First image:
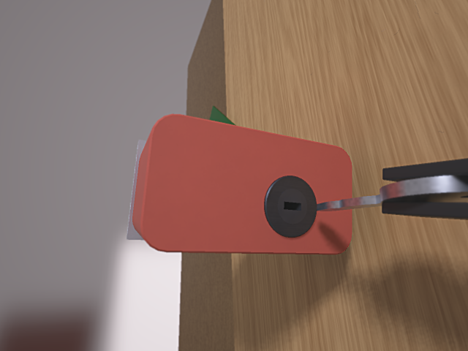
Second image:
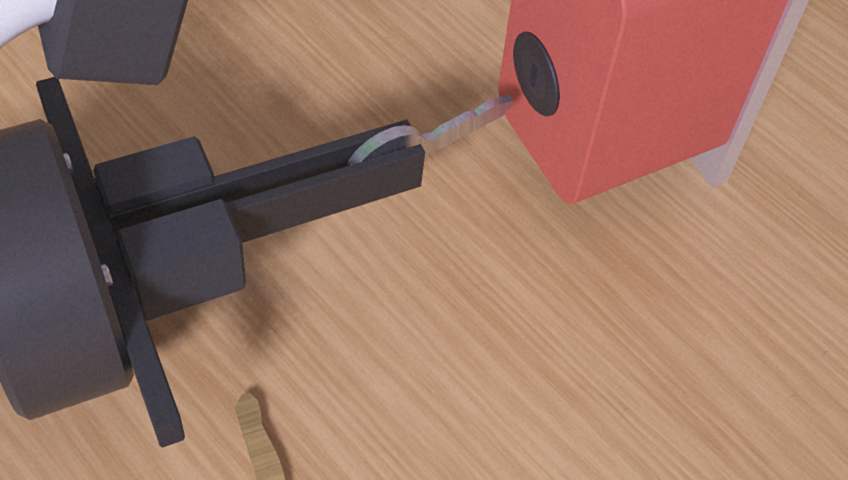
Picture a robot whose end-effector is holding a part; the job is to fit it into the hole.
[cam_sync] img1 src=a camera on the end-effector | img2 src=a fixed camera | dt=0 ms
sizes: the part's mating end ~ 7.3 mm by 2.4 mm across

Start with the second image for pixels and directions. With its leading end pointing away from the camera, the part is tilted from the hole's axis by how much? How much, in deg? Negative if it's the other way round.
-1
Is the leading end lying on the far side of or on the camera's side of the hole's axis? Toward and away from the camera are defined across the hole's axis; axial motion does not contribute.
far side
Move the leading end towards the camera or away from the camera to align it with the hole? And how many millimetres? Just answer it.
6 mm towards
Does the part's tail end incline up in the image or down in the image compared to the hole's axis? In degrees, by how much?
7° down
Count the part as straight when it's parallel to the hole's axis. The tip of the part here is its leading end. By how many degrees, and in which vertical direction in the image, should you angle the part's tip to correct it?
7° down
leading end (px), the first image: (319, 207)
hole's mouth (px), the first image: (292, 206)
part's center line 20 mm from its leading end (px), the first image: (367, 201)
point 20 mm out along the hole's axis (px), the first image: (329, 205)
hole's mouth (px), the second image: (533, 75)
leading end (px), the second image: (510, 100)
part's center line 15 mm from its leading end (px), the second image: (463, 124)
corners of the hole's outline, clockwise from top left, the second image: (532, 61), (538, 69), (534, 88), (529, 81)
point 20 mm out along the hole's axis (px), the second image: (467, 98)
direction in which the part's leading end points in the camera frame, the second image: [0.85, -0.46, 0.25]
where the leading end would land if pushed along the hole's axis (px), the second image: (530, 92)
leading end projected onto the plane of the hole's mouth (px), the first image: (308, 207)
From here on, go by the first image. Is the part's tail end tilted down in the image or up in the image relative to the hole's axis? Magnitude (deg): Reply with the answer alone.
5° up
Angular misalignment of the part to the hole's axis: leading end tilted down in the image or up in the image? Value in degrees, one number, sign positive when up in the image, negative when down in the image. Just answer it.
-5
